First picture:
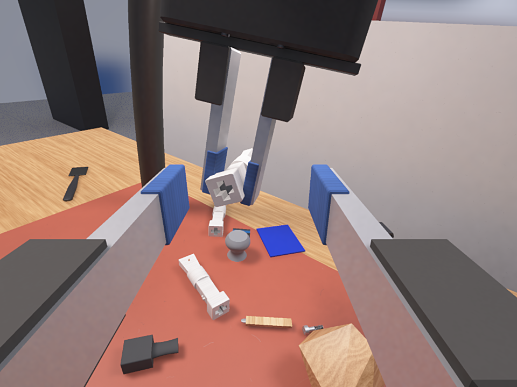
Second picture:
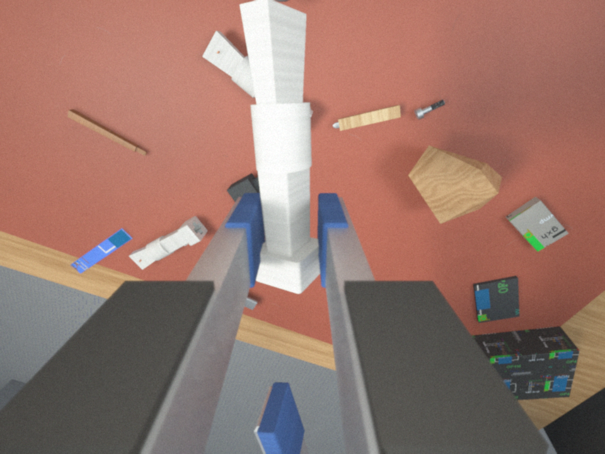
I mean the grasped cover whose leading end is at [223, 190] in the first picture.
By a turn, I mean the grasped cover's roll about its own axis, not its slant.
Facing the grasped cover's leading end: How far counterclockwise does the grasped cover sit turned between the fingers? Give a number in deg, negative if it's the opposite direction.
+30
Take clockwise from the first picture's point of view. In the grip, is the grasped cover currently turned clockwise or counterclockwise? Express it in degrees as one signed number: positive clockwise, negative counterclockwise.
-30
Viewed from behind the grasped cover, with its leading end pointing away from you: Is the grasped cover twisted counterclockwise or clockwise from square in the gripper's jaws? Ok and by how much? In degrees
Clockwise, 30 deg
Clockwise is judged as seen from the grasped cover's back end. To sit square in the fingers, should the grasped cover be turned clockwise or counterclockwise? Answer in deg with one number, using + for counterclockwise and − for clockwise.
+30
